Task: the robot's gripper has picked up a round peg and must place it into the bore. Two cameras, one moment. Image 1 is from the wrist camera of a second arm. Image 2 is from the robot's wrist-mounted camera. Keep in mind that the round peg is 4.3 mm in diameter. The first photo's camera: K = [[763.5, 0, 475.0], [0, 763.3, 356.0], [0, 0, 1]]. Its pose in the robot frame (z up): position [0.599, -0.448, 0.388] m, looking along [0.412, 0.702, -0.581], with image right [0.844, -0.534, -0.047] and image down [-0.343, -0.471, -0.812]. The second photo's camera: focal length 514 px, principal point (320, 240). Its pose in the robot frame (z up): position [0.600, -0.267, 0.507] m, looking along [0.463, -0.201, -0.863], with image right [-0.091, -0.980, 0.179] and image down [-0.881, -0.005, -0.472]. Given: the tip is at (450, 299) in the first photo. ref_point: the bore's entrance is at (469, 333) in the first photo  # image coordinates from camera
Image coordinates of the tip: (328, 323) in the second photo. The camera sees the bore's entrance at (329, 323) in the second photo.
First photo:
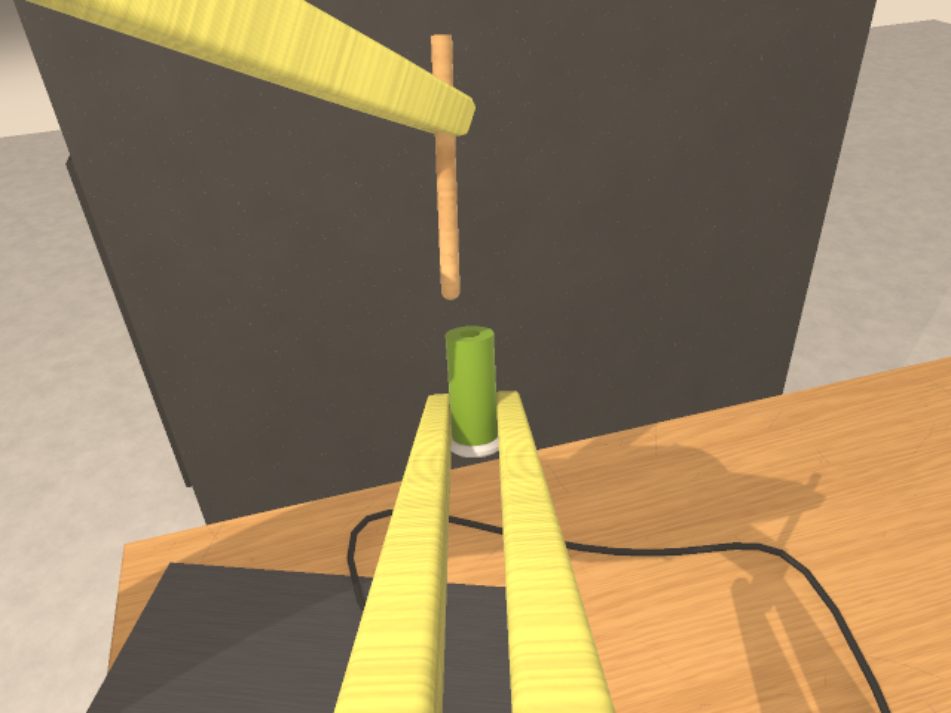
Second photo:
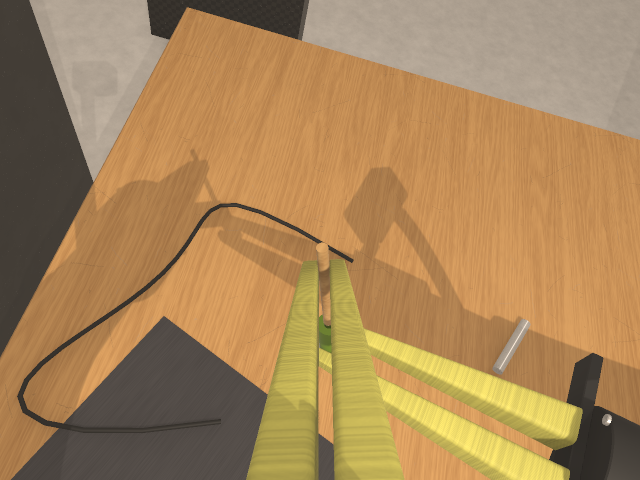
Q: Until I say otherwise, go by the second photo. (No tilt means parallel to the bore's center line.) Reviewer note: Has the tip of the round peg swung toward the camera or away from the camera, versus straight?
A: The tip has swung 2° toward the camera.

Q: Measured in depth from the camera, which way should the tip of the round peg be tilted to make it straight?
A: Away from the camera
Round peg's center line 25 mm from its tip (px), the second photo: (325, 293)
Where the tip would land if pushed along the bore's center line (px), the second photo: (329, 332)
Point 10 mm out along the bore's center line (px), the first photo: (467, 293)

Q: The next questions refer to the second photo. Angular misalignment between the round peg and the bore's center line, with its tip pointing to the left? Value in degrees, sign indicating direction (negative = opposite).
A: 0

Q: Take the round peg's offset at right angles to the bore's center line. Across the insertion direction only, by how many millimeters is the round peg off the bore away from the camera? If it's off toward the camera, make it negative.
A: -4.1 mm
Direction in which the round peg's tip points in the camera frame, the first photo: [0.02, 0.94, 0.34]
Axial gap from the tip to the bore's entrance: 9.2 mm
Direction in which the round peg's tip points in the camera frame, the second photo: [0.05, 0.60, 0.80]
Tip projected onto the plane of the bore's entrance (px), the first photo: (453, 336)
